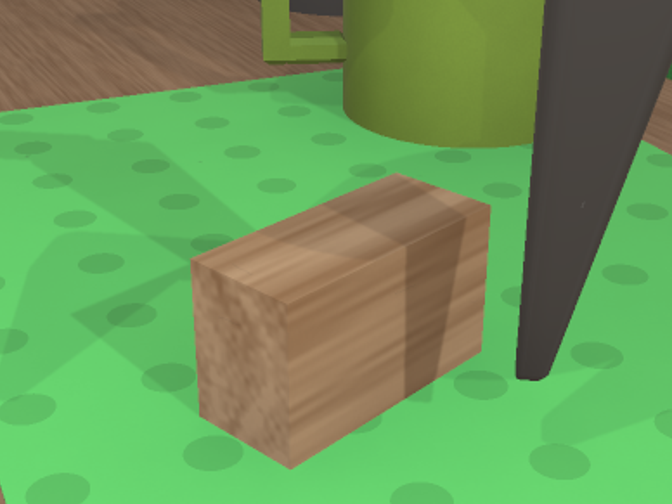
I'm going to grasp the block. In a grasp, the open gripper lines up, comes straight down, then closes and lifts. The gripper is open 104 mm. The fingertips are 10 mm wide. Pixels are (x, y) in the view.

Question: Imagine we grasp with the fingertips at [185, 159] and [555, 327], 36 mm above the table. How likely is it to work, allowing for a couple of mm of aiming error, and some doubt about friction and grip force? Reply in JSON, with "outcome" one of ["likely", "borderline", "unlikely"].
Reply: {"outcome": "borderline"}
